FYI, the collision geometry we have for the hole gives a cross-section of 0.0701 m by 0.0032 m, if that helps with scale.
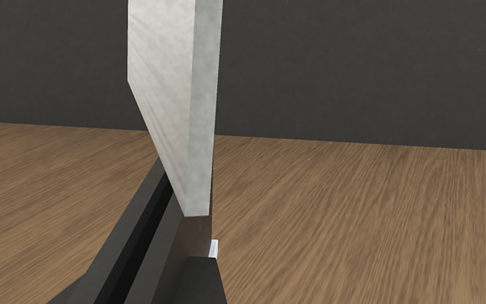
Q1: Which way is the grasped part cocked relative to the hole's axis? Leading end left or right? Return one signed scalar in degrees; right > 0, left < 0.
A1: -3
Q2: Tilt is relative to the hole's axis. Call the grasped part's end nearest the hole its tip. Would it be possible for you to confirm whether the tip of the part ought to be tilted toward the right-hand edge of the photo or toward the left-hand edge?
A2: It ought to be tilted toward the right-hand edge.
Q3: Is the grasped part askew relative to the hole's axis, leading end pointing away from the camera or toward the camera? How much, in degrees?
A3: 0°
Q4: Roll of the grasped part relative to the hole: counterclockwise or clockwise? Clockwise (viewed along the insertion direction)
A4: Counterclockwise
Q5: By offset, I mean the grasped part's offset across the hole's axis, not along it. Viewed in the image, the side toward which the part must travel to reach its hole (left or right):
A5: Right
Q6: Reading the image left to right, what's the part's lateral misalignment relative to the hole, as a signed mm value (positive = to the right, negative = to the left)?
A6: -2 mm
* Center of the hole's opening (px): (165, 187)
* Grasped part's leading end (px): (152, 122)
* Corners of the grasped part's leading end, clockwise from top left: (127, 81), (138, 81), (207, 214), (183, 215)
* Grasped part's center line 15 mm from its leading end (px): (154, 24)
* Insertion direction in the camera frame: [-0.04, 0.95, 0.32]
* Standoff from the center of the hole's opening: 11 mm
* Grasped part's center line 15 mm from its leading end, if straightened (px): (150, 24)
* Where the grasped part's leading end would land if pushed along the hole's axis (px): (153, 188)
